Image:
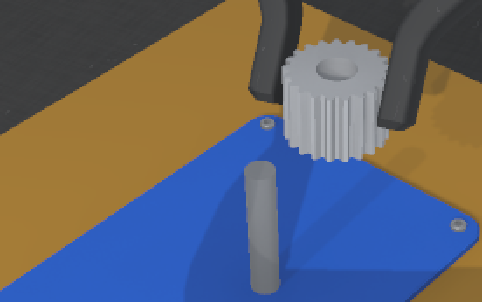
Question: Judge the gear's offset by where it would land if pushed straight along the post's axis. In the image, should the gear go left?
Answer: Yes
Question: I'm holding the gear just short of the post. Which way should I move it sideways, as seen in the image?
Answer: Left.
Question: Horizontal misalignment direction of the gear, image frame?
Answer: right
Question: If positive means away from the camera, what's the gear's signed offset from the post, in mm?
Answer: +13.2 mm
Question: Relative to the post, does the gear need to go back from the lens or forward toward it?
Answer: Forward toward the lens, 13.2 mm.
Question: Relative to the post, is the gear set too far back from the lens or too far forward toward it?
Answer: Too far back from the lens, 13.2 mm.
